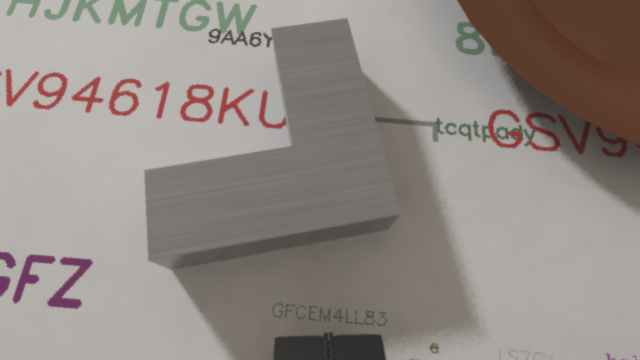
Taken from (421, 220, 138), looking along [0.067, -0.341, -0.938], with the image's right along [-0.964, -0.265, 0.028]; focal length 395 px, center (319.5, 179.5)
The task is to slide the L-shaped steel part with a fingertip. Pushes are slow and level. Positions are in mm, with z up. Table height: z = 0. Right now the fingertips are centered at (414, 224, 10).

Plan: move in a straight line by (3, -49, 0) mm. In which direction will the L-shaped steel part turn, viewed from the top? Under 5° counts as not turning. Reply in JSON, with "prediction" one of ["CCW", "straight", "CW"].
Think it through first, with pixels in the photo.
The push goes from (327, 347) to (355, 195).
In the photo, it goes mostly up.
The center of mass is at (293, 157).
The push's line passes right of the center of mass.
Pushing up, right of the center of mass, turns it counterclockwise.
Answer: {"prediction": "CCW"}

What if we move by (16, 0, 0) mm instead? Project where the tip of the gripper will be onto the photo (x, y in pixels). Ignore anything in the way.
(276, 332)

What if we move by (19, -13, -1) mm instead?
(281, 286)

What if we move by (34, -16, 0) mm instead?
(239, 264)

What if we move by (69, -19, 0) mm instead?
(140, 226)
